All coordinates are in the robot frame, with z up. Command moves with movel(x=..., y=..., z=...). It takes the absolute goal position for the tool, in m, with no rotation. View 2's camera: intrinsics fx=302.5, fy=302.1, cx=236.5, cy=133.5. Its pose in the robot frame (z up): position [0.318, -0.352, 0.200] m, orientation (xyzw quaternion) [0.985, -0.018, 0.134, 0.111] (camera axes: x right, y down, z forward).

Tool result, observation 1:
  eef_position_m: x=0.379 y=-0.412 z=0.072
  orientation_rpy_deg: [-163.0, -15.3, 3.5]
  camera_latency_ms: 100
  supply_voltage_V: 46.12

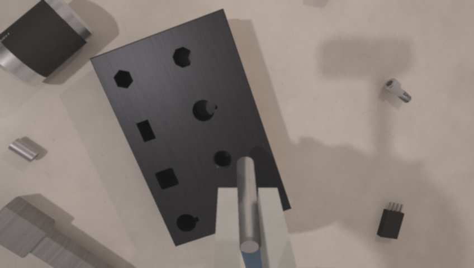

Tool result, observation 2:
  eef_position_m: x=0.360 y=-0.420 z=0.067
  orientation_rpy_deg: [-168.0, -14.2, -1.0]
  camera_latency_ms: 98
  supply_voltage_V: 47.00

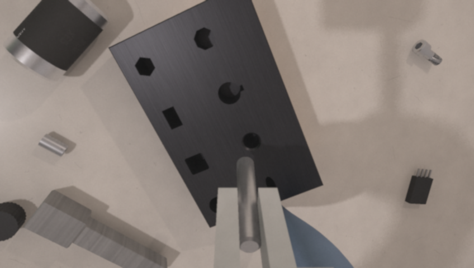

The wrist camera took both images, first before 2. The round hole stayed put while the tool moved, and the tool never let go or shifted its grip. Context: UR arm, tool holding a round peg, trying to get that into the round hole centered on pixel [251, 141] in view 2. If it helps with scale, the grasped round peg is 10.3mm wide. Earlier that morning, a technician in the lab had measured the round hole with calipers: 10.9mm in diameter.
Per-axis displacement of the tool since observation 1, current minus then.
x=-0.019 y=-0.008 z=-0.005

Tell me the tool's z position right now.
0.067 m
